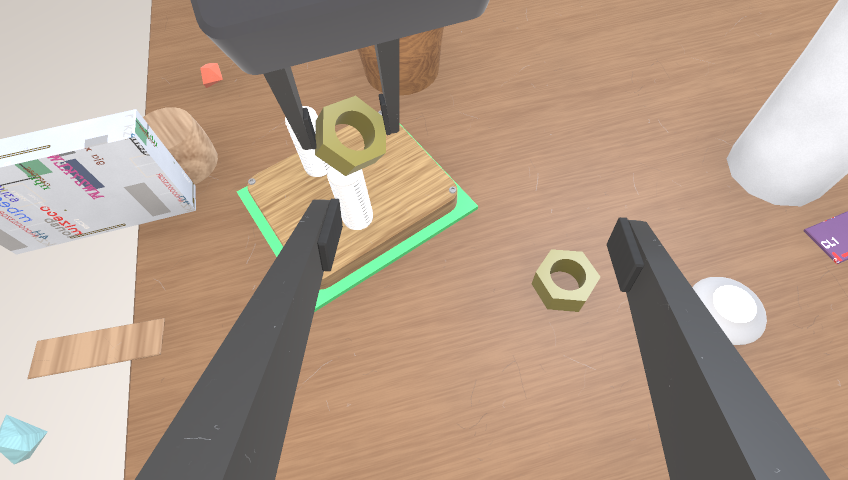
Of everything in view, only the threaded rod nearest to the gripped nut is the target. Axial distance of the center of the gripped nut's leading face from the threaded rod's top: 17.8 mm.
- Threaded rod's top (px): (344, 171)
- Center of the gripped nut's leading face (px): (345, 142)
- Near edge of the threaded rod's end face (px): (347, 183)
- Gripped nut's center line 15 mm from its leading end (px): (354, 132)
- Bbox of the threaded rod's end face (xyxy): [328, 158, 360, 184]
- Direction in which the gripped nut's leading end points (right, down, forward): [-0.43, 0.16, 0.89]
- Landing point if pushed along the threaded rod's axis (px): (351, 164)
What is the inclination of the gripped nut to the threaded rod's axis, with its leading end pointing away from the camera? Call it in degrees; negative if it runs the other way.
27.7
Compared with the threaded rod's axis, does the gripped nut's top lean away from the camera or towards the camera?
Towards
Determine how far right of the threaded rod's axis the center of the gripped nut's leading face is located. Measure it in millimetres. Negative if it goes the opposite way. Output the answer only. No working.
5.0
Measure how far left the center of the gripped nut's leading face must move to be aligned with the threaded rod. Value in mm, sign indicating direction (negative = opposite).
5.0
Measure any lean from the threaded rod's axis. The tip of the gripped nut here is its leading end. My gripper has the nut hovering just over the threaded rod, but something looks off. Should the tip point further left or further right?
Further right.
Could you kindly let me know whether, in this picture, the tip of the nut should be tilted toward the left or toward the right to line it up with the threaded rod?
The tip should be tilted toward the right.
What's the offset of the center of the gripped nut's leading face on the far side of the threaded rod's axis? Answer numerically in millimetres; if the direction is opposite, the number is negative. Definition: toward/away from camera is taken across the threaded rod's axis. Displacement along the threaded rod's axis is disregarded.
3.3
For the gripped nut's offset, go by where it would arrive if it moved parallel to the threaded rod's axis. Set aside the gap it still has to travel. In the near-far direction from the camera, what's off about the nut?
It's too far from the camera.
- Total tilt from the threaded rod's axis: 34.3°
